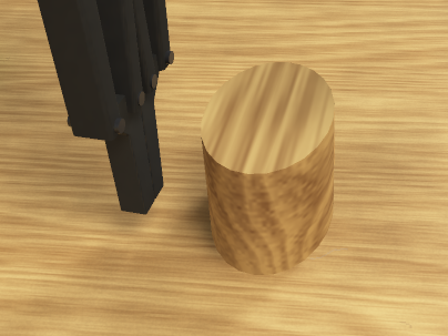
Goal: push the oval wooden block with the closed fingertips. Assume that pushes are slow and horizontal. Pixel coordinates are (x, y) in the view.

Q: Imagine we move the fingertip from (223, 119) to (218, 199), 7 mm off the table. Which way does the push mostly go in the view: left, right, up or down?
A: down

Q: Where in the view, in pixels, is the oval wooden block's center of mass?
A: (271, 163)

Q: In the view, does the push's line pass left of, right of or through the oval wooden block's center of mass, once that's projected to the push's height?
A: Left of it

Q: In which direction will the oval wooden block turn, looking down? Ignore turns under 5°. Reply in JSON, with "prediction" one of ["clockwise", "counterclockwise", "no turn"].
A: {"prediction": "counterclockwise"}
